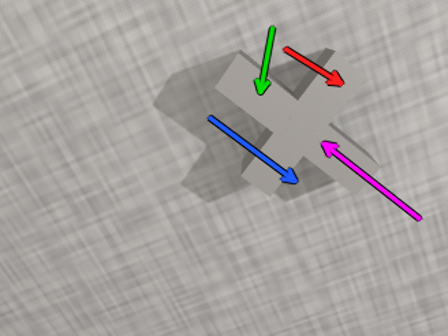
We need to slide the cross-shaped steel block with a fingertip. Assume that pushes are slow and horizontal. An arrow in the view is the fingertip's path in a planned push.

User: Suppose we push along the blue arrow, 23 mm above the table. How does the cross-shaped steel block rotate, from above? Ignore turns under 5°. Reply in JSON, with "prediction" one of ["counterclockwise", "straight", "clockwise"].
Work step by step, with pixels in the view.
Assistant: The push goes from (210, 118) to (295, 181).
In the view, it goes mostly right.
The center of mass is at (298, 122). Projected to the push's height, it's at (299, 126).
The push's line passes below the center of mass.
Pushing right, below the center of mass, turns it counterclockwise.
Answer: {"prediction": "counterclockwise"}
